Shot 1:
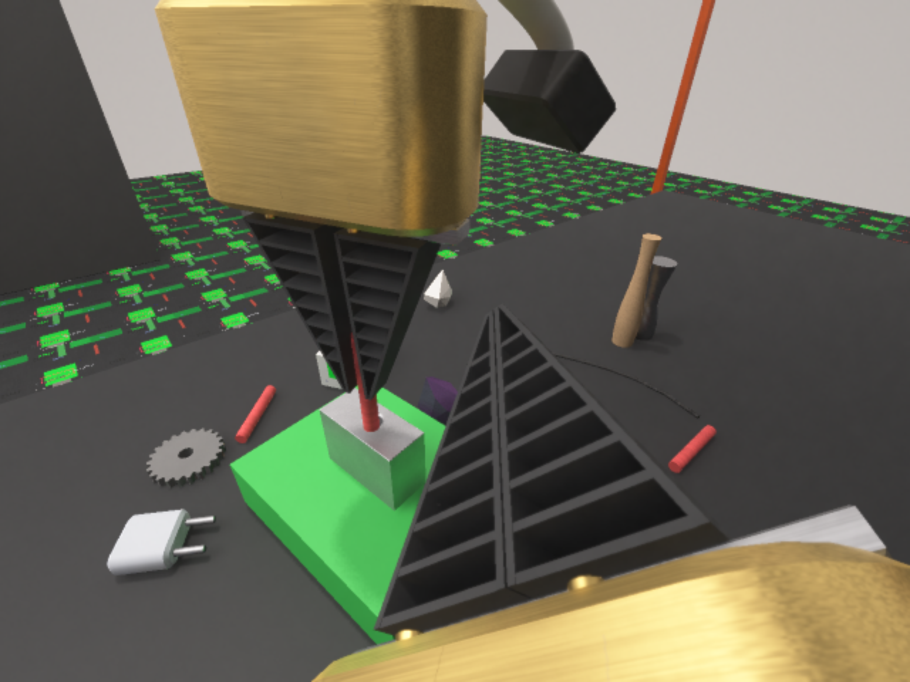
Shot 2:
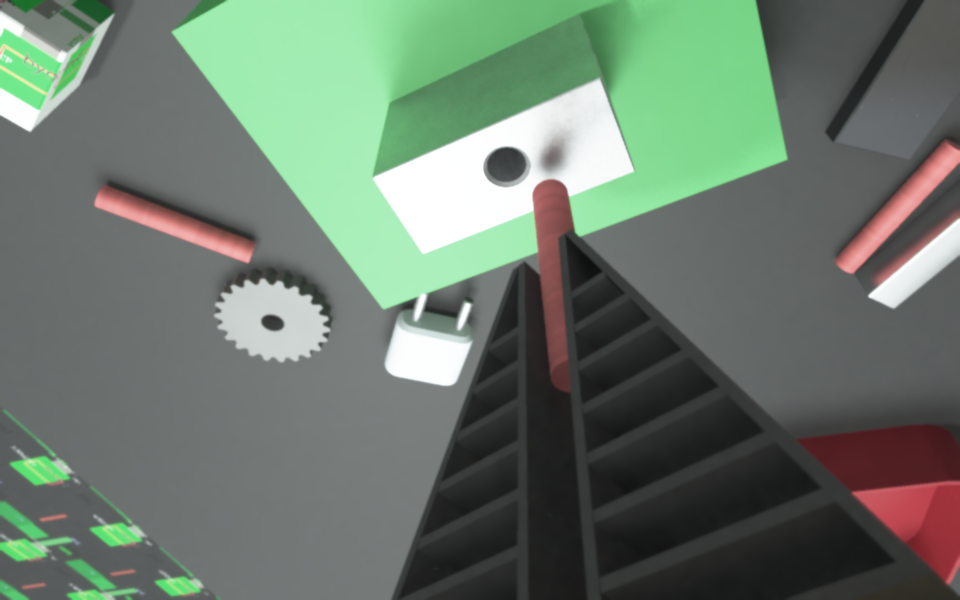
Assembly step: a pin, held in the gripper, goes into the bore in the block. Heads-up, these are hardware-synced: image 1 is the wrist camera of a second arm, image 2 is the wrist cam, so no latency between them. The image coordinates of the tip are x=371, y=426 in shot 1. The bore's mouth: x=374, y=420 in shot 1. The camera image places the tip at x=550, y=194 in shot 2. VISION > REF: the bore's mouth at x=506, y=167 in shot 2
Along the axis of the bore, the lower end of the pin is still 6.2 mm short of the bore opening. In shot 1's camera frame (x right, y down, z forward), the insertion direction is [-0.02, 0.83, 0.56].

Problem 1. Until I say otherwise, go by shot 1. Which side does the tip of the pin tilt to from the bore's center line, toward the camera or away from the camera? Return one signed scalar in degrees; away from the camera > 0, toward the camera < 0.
0
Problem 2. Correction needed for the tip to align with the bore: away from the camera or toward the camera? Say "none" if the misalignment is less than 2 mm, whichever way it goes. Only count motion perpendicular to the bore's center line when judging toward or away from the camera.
away
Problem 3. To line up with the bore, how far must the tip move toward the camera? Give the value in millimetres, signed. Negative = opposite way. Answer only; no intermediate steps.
-10.6
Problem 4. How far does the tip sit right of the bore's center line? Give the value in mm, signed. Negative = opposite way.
-1.7
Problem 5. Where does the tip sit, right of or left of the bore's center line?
left
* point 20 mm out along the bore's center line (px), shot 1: x=370, y=392
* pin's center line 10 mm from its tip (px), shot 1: x=369, y=412
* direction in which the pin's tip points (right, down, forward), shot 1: [-0.02, 0.83, 0.56]
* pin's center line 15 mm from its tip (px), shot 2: x=555, y=232
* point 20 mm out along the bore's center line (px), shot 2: x=509, y=214
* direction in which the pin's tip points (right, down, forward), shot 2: [0.00, -0.66, 0.75]
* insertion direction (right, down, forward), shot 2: [0.00, -0.66, 0.75]
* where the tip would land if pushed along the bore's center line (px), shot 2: x=548, y=180
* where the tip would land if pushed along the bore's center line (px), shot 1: x=372, y=434
